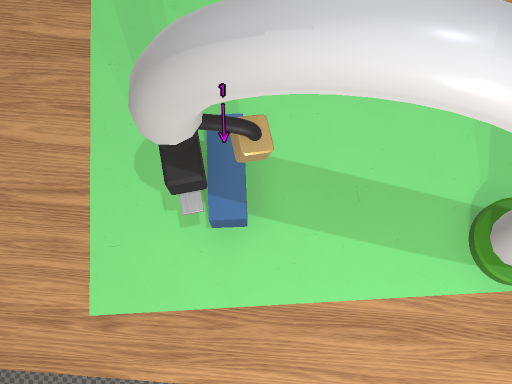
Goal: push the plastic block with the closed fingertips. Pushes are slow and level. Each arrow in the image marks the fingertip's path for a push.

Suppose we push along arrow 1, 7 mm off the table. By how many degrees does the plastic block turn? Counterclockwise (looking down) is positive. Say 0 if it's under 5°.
0

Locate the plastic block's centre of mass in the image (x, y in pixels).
(227, 171)
